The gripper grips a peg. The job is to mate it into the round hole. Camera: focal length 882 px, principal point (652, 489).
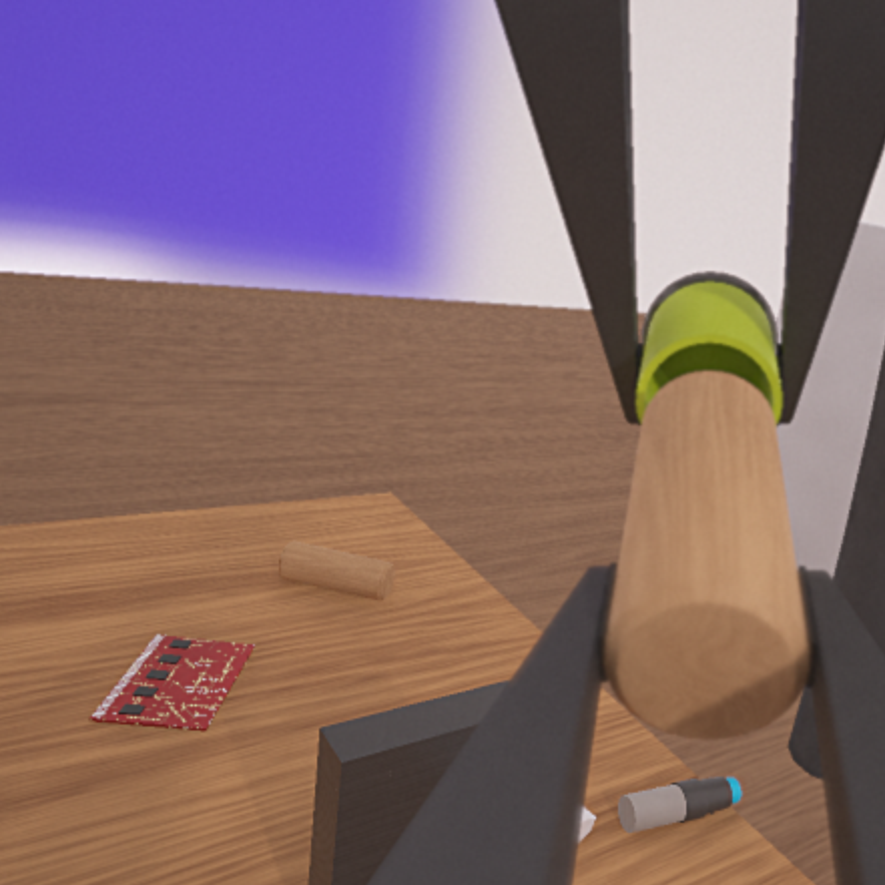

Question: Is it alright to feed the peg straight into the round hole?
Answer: Yes. It's lined up and straight, so push it straight in.
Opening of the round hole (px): (708, 403)
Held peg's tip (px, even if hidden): (708, 430)
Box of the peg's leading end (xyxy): [651, 377, 765, 479]
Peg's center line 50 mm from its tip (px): (706, 603)
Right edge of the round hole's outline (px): (773, 403)
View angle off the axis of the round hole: 24.0°
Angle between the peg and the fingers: 0.0°
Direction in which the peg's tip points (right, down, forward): [0.06, -0.49, 0.87]
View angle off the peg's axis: 25.7°
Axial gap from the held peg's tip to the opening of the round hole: 11.4 mm
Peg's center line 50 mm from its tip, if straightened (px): (706, 603)
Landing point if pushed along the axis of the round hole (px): (708, 403)
